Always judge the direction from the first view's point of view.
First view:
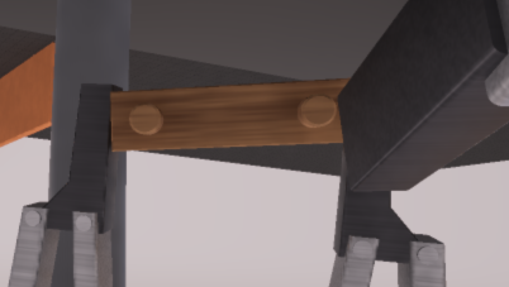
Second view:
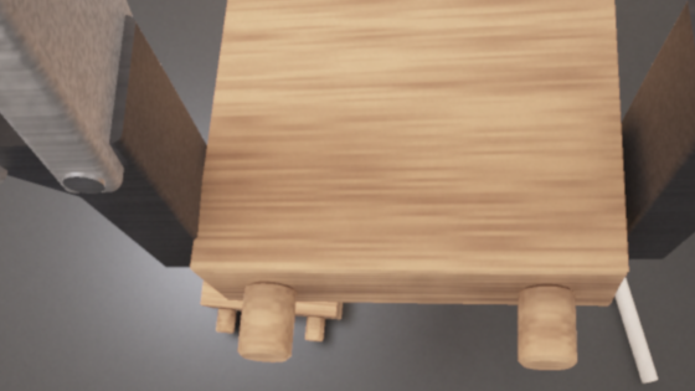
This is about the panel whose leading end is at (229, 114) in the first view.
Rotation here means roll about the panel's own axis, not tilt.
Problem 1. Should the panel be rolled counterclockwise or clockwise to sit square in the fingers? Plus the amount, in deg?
clockwise, 6 deg
